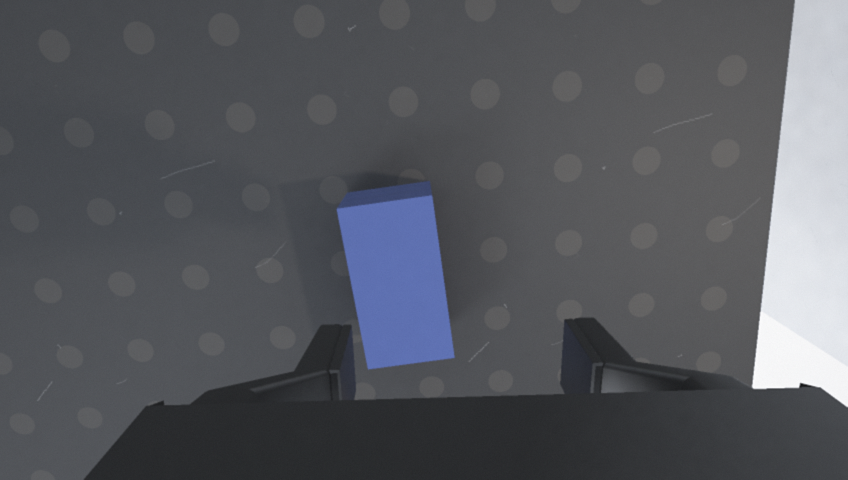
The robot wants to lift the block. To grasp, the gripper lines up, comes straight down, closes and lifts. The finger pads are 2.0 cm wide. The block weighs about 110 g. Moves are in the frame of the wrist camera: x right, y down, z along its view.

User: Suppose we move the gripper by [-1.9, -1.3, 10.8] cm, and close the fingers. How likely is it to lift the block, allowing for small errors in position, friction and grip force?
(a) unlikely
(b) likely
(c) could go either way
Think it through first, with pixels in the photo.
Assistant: Open fingertips: [345, 279] and [461, 276]
Their height above the table: 1.8 cm
Way in: clear.
The fingers overlap it by 1.8 cm from their tips.
Width at the pads: 4.3 cm
Once gripped, the pads press on it about 5° from head-on.
Weight: about 110 g
Center of mass: [399, 273], 0.2 cm horizontally from the middle of where it's gripped
The pads can hold that.
Answer: b

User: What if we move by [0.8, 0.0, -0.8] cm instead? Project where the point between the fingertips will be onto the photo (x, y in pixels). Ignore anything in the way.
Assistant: [491, 362]

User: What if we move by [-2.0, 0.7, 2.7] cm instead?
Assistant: [391, 357]
